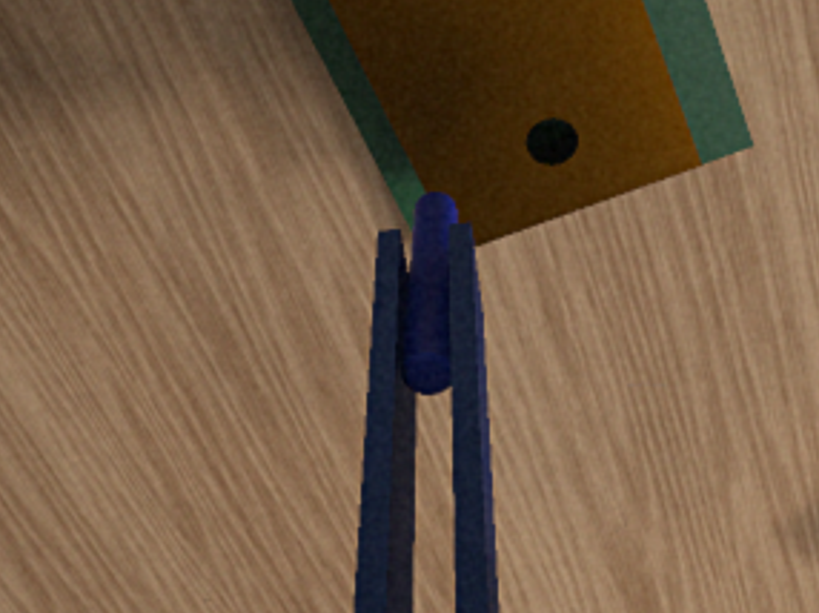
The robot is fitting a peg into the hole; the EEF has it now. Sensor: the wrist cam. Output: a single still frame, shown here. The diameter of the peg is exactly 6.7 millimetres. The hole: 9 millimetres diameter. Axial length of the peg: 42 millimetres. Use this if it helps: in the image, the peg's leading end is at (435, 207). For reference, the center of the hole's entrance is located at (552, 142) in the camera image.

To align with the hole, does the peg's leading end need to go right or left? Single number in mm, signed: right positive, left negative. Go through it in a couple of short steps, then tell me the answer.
Tip at (435, 207), hole at (552, 142)
Gap along the axis ≈ 12.9 mm
Pushed straight in, it lands at (437, 171)
Its miss has a component of 116.8 px left
Scale that way ≈ 5.82 px/mm
Offset = 116.8 / 5.82 = 20.1 mm
Final answer: 20.1
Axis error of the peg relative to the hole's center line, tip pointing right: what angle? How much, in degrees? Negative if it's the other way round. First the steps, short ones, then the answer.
Tip at (435, 207)
30 mm back along its center line: (430, 318)
If it were straight, that would be at (429, 318)
The difference has a component of 0.6 px right
At about 7.45 px/mm, that's 0.6 / 7.45 = 0.1 mm
Its back end leans asin(0.1 / 30) = 0° that way
Final answer: 0
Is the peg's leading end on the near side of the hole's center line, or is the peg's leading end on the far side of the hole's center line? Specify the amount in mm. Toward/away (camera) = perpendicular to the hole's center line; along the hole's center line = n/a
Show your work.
Tip at (435, 207), hole at (552, 142)
Gap along the axis ≈ 12.9 mm
Pushed straight in, it lands at (437, 171)
Its miss has a component of 21.3 px to the far side
Scale that way ≈ 5.19 px/mm
Offset = 21.3 / 5.19 = 4.1 mm
Final answer: Far side, 4.1 mm
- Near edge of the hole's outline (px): (551, 118)
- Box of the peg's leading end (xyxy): [419, 193, 451, 221]
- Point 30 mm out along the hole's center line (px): (570, 233)
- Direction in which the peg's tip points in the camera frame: [0.02, -0.44, 0.90]
